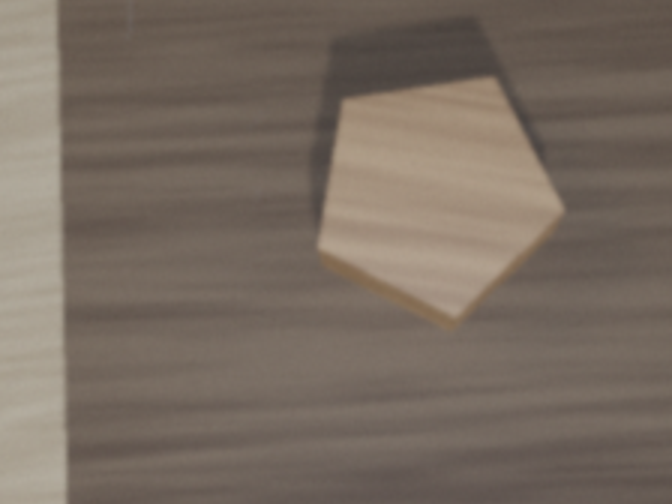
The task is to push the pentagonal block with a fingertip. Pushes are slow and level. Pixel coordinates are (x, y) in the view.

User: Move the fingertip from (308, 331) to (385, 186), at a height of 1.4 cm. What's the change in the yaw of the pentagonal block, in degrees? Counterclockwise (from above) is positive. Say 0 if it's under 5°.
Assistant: -22
